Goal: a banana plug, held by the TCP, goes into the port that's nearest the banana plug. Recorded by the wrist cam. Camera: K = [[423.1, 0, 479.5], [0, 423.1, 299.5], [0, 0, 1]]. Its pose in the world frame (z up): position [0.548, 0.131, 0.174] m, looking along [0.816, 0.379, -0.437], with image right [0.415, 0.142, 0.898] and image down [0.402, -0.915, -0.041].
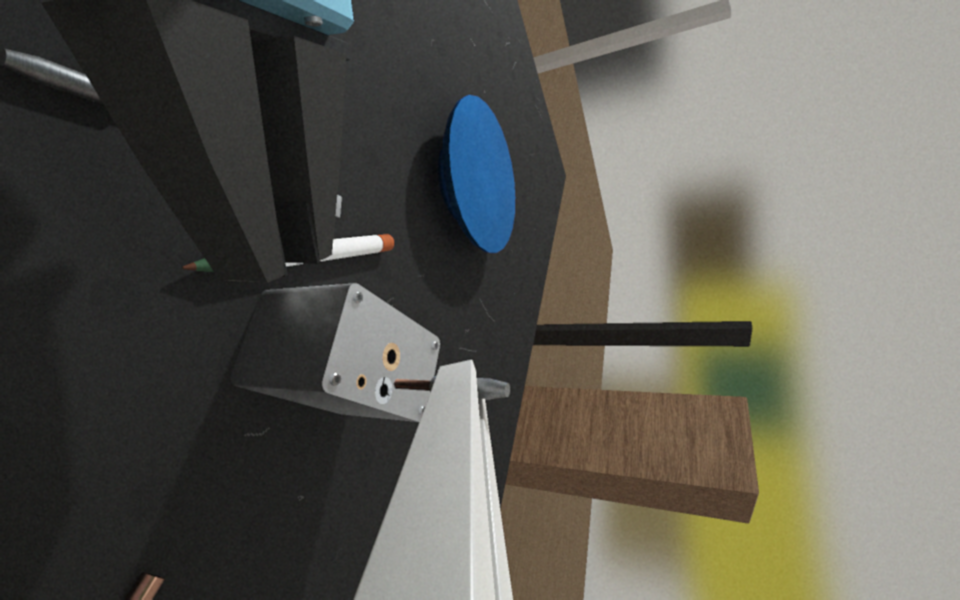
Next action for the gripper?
It's lined up and straight, so push it straight in.
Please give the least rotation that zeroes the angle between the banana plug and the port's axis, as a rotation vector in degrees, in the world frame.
[0, 0, 0]
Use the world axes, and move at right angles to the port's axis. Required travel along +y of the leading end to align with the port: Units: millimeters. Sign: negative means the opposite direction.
0
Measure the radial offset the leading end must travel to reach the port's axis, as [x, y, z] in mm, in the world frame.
[-0.1, -0.1, 0.0]
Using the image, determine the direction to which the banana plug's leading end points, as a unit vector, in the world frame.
[0.00, 0.00, -1.00]
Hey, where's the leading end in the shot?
(395,383)
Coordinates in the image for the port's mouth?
(361,381)
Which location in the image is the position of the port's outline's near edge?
(357,381)
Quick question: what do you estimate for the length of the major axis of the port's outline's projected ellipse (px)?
11 px
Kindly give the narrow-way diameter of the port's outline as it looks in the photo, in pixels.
7 px
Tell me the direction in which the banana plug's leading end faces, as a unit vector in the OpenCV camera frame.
[-0.90, 0.04, 0.44]
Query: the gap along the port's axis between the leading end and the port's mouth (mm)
17 mm
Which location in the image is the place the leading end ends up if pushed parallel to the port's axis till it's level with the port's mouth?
(361,381)
